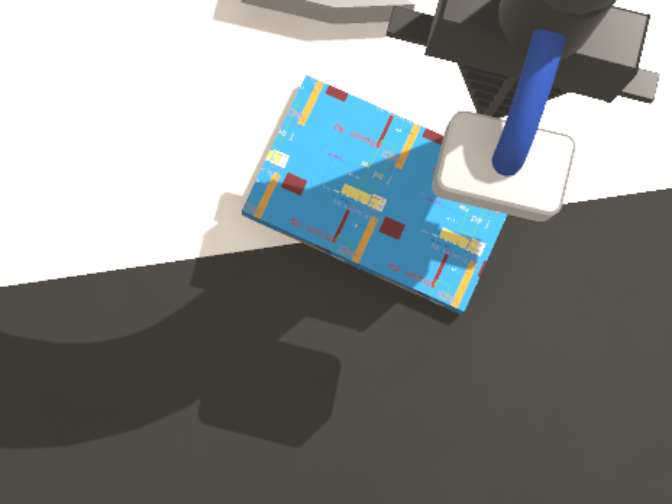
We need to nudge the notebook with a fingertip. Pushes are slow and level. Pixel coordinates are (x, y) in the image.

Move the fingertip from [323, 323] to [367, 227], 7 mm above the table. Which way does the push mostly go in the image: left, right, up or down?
up

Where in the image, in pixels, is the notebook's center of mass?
[383, 193]

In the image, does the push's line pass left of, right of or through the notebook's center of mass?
Through it

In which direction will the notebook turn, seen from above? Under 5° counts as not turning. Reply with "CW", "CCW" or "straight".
straight
